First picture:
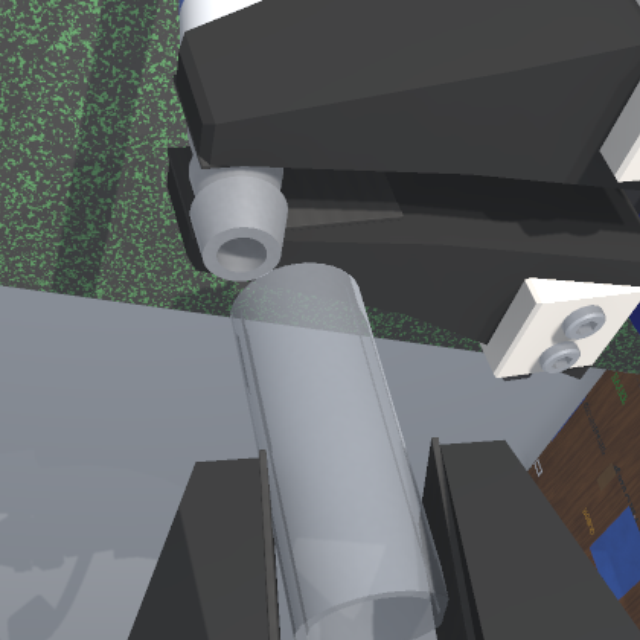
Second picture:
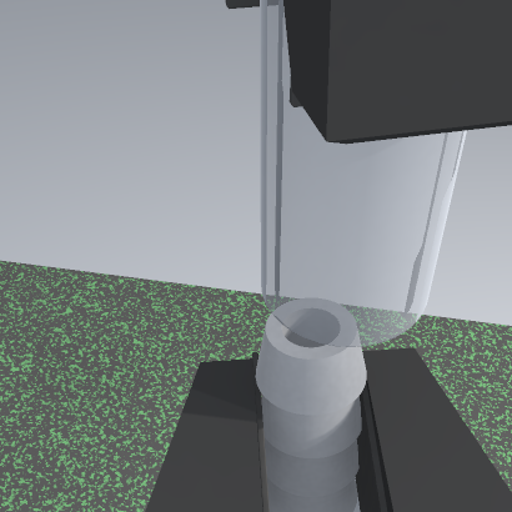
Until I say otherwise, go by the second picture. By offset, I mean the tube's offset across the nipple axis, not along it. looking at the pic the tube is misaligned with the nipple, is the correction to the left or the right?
to the left
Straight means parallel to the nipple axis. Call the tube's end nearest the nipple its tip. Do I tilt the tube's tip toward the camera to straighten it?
Yes.
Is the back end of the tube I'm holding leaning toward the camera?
Yes.
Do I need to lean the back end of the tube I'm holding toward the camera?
No.
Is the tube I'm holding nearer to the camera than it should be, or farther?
It's nearer than it should be.
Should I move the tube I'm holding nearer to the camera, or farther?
I should move it farther.
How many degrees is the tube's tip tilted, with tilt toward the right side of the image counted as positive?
-3°
